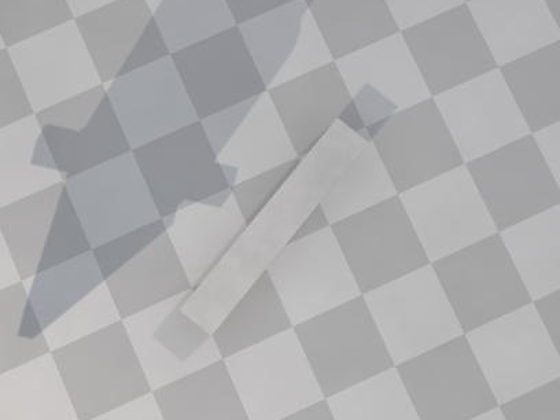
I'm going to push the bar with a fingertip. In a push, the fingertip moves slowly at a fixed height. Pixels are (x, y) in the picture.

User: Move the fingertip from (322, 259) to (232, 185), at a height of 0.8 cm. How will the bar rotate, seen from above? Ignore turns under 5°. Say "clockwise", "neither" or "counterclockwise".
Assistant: counterclockwise
